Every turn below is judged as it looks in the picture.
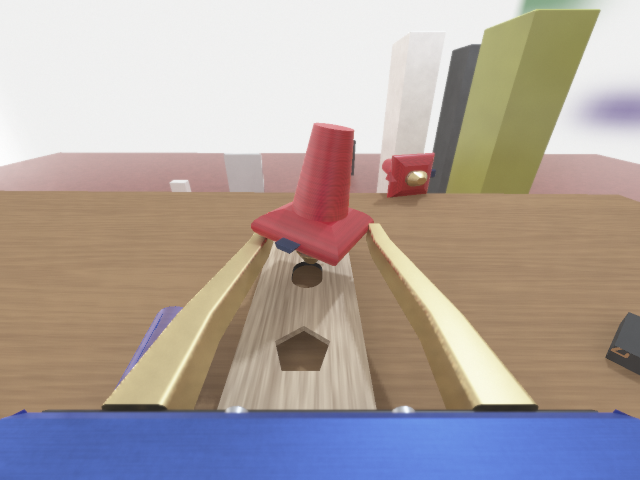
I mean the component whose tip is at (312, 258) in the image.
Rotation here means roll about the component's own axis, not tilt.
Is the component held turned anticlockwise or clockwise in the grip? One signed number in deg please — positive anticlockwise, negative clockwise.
-28

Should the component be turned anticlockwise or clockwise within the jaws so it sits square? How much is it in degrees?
28 deg anticlockwise
